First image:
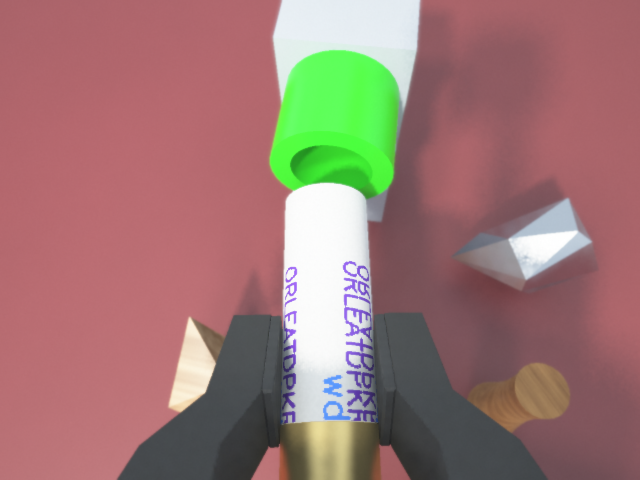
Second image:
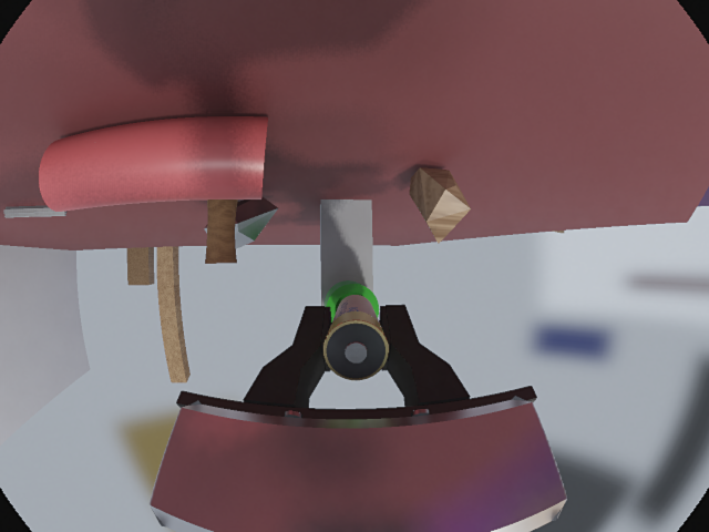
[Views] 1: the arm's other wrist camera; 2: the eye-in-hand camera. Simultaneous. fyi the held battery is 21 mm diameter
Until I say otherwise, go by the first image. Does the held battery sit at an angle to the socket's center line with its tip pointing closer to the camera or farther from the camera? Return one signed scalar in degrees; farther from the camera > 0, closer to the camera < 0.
0
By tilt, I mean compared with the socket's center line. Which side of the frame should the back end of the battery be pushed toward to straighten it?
Left
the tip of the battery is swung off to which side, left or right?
left
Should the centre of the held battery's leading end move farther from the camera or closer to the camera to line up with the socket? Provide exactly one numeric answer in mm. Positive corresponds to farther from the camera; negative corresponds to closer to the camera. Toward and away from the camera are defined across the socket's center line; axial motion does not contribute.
-0.7
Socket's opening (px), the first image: (331, 170)
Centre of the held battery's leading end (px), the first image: (326, 203)
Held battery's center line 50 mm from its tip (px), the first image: (329, 403)
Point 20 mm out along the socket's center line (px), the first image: (321, 236)
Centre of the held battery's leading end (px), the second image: (355, 312)
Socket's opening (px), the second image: (352, 310)
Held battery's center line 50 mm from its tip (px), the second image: (355, 335)
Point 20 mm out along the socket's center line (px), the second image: (357, 317)
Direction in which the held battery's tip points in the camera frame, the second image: [0.00, 0.00, 1.00]
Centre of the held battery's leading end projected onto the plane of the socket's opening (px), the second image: (353, 309)
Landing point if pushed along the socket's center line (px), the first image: (330, 172)
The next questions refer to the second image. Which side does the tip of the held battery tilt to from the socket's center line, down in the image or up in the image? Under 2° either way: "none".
none
